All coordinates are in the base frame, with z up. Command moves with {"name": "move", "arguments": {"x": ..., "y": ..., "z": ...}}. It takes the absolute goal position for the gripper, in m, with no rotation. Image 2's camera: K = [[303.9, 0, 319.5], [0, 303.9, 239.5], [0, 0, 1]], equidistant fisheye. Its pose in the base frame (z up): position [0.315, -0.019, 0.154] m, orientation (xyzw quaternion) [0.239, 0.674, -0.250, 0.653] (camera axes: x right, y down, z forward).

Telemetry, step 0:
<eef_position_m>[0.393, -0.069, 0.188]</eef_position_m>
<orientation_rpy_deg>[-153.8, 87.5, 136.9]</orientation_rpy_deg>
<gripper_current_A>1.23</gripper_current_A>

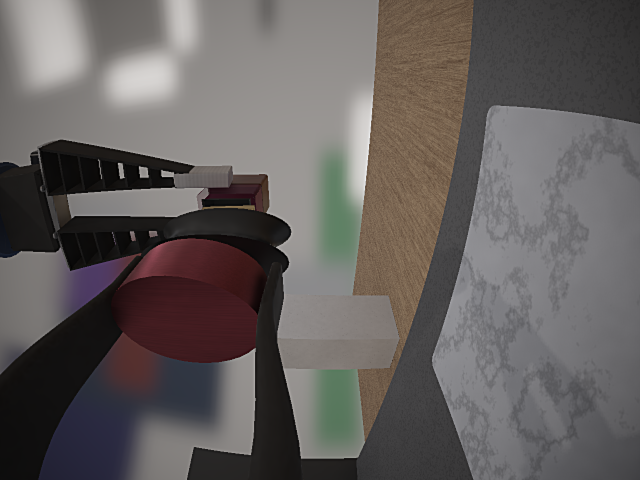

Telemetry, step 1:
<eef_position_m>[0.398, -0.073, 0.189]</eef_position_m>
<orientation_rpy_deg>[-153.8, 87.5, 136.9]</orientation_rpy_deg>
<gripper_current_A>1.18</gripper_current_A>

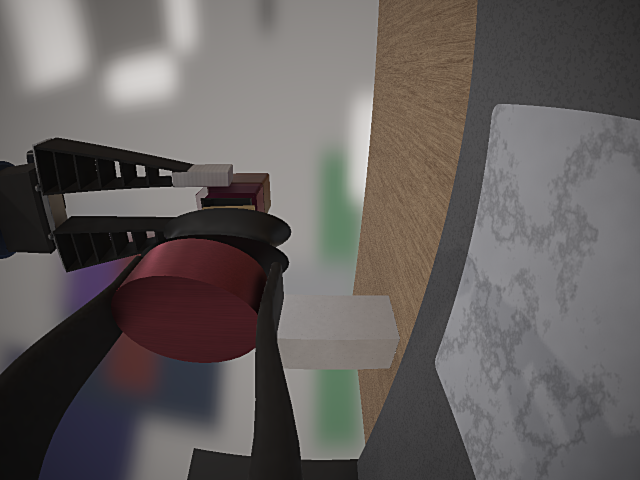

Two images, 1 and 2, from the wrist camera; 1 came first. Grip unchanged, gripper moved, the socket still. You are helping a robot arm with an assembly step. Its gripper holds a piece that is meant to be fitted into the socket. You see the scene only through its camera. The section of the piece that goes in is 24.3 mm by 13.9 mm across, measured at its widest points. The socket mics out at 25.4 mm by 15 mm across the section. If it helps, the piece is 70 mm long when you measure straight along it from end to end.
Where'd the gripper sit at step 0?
[0.393, -0.069, 0.188]

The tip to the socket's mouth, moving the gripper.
{"name": "move", "arguments": {"x": 0.405, "y": -0.084, "z": 0.195}}
